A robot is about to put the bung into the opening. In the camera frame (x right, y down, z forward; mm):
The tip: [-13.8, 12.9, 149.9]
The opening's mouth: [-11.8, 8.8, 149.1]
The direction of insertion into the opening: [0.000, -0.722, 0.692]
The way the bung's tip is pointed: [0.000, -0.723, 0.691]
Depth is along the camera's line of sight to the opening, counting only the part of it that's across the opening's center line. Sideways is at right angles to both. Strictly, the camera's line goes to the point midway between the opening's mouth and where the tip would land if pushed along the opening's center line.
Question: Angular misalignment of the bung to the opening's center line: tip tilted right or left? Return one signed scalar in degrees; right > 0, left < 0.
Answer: 0
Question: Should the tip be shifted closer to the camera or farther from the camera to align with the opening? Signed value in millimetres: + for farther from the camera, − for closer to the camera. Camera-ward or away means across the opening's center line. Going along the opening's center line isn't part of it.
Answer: -3.6
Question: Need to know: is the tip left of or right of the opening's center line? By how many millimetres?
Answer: 1.7 mm left
